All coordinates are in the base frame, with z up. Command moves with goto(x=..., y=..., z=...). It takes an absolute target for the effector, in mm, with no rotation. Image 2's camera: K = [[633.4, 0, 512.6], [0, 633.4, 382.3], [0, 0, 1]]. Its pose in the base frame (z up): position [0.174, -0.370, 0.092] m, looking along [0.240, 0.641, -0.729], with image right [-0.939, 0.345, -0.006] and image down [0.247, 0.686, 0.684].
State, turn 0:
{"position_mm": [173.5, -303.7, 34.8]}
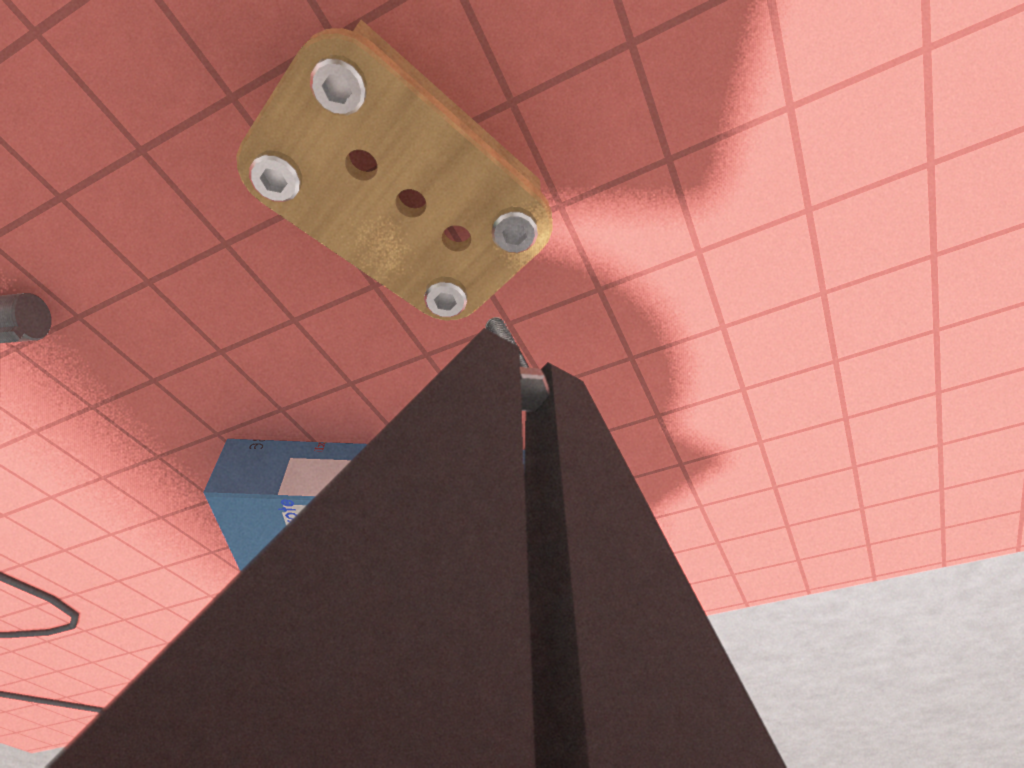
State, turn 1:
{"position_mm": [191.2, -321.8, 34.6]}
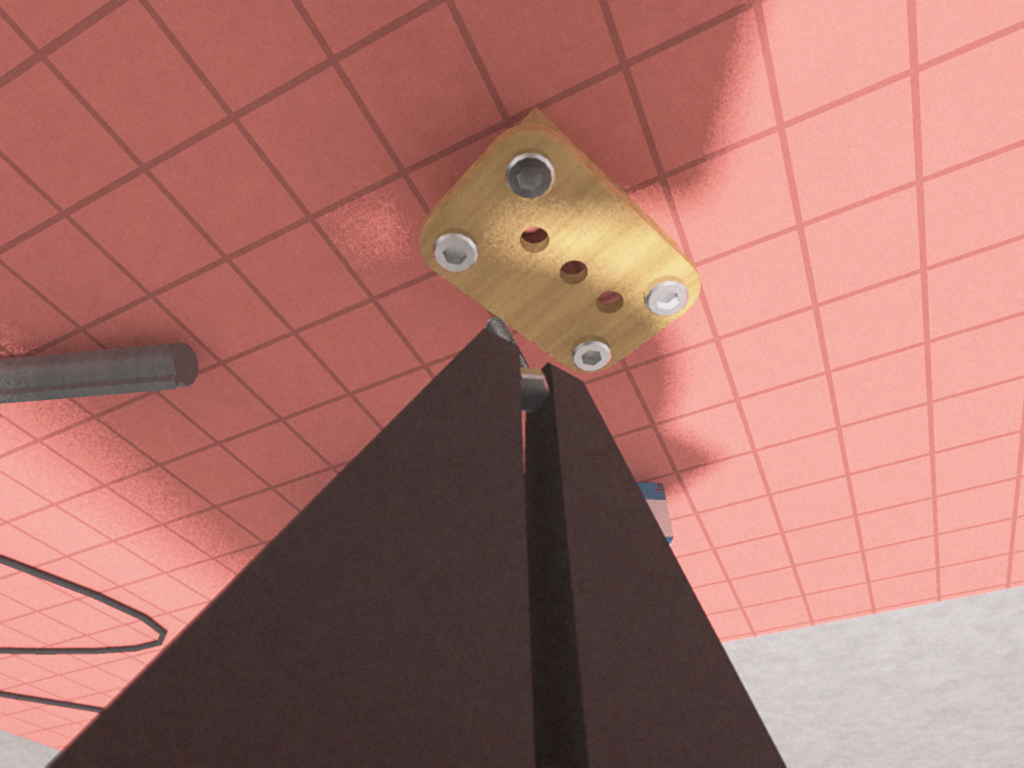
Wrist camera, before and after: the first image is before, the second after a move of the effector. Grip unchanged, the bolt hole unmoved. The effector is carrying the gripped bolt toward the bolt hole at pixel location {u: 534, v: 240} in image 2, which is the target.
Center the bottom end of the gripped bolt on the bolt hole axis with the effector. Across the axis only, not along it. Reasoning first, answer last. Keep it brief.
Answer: Now at [191.2, -321.8, 34.6]
Move by [-7.8, -5.5, 0.0]
x: 191.2 - 7.8 = 183.4
y: -321.8 - 5.5 = -327.3
z: 34.6 + 0.0 = 34.6
Answer: goto(x=183.4, y=-327.3, z=34.6)
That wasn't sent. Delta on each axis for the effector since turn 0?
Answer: [17.7, -18.1, -0.2]
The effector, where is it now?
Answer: [191.2, -321.8, 34.6]
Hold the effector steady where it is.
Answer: goto(x=191.2, y=-321.8, z=34.6)
